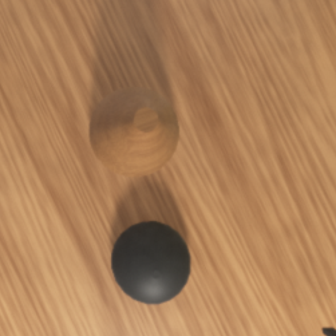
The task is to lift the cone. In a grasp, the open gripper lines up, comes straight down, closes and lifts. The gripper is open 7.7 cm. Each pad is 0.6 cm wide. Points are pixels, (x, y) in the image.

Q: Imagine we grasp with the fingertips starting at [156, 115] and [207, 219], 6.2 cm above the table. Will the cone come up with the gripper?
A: No.
